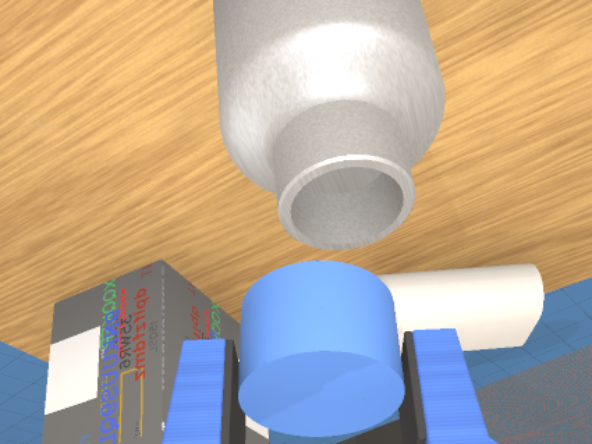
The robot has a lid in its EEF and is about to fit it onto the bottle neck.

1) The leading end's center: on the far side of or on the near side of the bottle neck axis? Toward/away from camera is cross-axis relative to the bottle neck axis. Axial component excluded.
Far side

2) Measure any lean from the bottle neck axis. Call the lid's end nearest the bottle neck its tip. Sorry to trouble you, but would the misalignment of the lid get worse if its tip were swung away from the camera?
Yes

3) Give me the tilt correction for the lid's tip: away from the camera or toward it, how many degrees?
Toward the camera, 6.4°

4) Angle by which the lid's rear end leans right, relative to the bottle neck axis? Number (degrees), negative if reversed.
-3.5

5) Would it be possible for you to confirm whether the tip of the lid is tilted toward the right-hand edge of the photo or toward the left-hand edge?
It is tilted toward the right-hand edge.
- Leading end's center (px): [317, 311]
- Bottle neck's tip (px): [347, 208]
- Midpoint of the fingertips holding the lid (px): [320, 365]
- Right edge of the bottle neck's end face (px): [413, 198]
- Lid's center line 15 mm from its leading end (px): [320, 379]
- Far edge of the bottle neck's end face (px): [351, 248]
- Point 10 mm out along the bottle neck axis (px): [354, 253]
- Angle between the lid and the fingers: 0.0°
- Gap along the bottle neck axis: 1.26 cm
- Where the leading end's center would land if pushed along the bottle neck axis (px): [310, 257]
